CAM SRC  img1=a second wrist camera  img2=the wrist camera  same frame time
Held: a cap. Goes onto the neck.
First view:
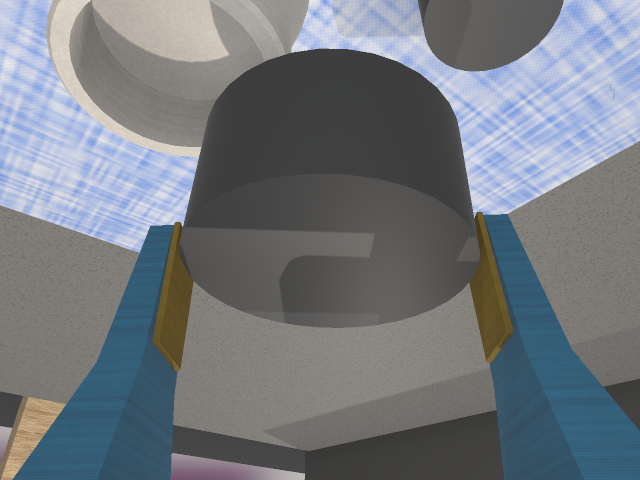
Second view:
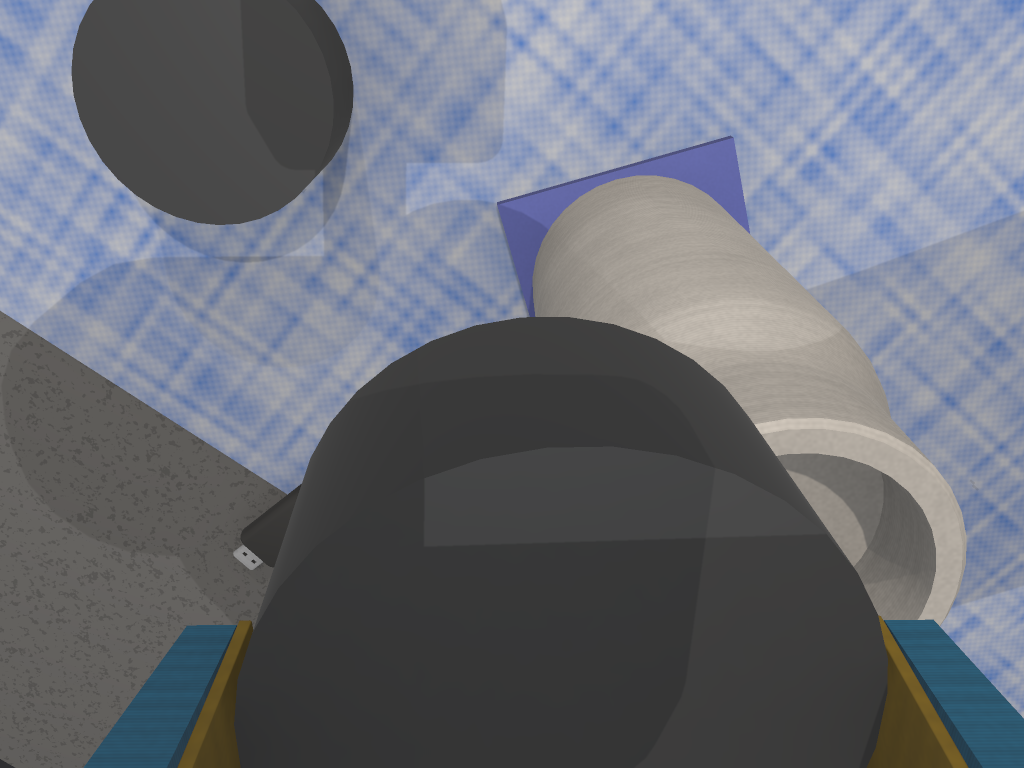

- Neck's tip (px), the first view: (172, 78)
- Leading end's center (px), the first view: (331, 156)
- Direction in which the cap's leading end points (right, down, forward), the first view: [0.04, -0.84, 0.55]
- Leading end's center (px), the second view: (538, 542)
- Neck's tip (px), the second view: (783, 585)
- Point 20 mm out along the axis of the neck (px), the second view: (836, 697)
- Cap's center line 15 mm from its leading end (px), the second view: (551, 627)
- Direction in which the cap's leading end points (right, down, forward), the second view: [-0.06, -0.40, 0.92]
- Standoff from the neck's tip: 10 mm
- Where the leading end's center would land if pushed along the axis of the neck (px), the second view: (535, 497)
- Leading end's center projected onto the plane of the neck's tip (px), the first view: (331, 125)
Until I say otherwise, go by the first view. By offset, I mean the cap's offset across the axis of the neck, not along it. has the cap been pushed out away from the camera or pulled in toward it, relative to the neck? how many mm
pushed out away from the camera, 7 mm
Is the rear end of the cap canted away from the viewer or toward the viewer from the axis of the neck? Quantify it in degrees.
1° away
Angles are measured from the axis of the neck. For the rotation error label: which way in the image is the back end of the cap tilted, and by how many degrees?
Left, 2°
